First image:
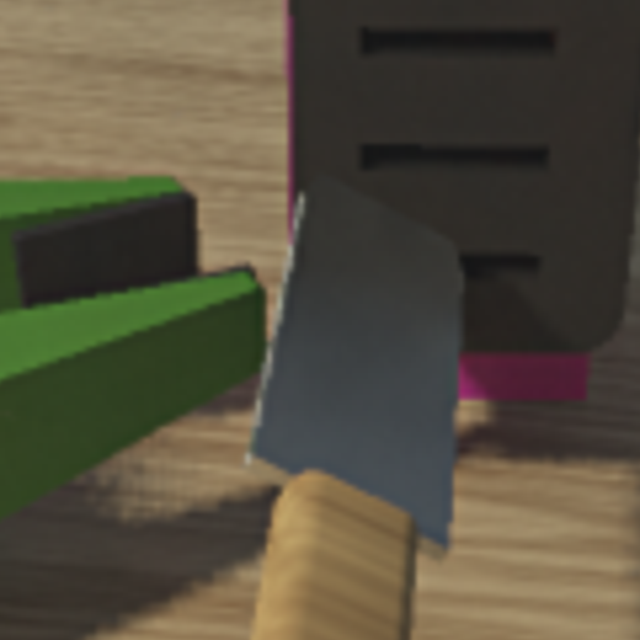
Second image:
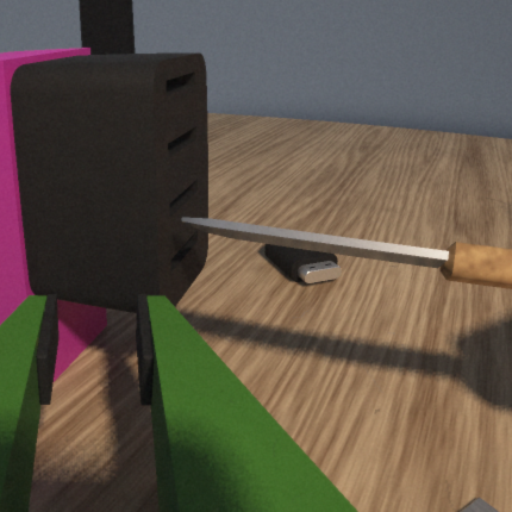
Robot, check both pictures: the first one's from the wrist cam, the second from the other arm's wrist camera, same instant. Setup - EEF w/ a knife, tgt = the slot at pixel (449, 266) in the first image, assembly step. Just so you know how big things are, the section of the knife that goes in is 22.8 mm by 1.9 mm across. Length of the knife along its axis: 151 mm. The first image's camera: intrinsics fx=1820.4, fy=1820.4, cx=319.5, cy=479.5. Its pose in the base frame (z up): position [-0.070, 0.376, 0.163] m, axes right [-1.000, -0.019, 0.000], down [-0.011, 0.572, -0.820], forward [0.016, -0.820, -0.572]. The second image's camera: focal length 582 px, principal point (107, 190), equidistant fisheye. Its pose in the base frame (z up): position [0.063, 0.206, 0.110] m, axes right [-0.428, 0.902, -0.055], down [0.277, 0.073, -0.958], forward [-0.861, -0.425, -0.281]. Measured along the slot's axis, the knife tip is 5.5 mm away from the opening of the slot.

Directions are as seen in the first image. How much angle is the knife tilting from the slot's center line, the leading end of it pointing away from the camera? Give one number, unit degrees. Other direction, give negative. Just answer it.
-1
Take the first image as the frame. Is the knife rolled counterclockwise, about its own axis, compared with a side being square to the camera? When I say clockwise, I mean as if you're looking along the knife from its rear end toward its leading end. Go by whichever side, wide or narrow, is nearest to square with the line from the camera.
No
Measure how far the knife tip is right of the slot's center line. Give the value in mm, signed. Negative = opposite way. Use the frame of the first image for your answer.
-8.0
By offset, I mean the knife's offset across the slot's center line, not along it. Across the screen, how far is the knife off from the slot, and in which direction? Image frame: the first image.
8.0 mm to the left
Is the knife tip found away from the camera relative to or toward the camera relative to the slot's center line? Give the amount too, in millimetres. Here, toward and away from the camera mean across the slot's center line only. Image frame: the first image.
Toward, 11.8 mm
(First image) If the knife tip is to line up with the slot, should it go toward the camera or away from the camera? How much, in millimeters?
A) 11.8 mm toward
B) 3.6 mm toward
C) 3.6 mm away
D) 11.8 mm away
D
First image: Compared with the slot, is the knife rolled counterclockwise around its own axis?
No
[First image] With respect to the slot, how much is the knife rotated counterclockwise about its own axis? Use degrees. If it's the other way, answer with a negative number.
-28
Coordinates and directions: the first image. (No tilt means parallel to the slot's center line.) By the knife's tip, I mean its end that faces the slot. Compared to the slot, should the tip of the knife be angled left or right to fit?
Left.
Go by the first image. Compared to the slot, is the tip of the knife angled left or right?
Right.
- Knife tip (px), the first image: (384, 209)
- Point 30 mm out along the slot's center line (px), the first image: (458, 383)
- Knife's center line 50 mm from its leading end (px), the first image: (357, 429)
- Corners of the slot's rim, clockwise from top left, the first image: (358, 253), (541, 254), (539, 279), (357, 277)
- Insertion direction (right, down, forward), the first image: [0.02, -0.57, 0.82]
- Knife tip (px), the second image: (194, 225)
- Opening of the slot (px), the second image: (185, 249)
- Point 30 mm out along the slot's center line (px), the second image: (289, 260)
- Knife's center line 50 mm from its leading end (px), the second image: (385, 252)
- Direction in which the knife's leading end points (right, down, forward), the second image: [-0.87, -0.11, 0.47]
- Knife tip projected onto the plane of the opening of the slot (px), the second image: (174, 223)
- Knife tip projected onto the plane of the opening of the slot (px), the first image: (384, 190)
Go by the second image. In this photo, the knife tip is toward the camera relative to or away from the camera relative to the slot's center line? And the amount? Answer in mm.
Toward, 12.5 mm
